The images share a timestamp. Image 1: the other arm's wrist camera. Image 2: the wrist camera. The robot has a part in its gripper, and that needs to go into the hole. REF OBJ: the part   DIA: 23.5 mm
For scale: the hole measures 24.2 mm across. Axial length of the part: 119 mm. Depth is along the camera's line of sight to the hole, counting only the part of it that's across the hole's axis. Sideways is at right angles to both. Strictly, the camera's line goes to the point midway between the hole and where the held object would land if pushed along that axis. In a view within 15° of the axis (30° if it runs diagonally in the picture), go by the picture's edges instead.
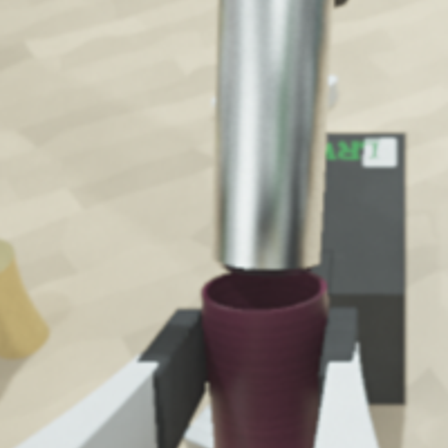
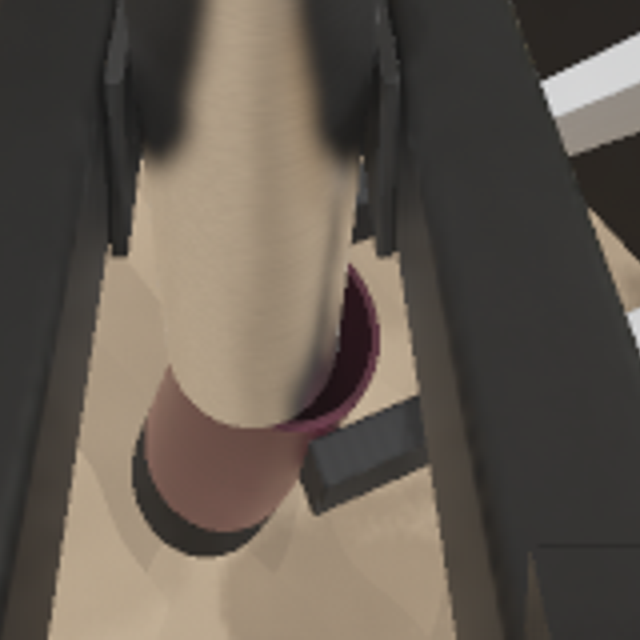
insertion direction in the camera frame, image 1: [0.01, 0.93, 0.37]
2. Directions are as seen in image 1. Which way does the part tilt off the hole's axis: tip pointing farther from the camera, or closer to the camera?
closer
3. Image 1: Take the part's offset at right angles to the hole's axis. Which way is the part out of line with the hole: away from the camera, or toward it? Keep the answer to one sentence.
It is out of line away from the camera.
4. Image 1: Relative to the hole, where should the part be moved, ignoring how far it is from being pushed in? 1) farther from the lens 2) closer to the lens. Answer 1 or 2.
2
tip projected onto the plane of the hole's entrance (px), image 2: (249, 343)
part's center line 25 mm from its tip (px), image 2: (252, 265)
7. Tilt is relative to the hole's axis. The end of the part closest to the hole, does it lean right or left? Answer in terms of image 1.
It leans left.
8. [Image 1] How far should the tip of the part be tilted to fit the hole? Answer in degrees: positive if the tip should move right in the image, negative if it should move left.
+5°
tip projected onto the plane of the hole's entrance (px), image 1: (265, 277)
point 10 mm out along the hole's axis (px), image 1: (261, 242)
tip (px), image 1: (264, 267)
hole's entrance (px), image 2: (288, 326)
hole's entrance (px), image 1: (264, 287)
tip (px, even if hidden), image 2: (252, 337)
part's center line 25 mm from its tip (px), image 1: (269, 150)
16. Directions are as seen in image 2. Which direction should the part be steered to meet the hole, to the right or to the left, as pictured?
It should be steered to the right.
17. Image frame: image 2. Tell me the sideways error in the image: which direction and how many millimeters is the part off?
Left, 3.5 mm
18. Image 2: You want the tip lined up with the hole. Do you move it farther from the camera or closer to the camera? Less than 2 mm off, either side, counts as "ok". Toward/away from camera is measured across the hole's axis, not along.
farther
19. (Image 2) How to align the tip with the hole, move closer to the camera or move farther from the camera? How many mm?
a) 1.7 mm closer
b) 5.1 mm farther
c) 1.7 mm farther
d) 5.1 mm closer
b
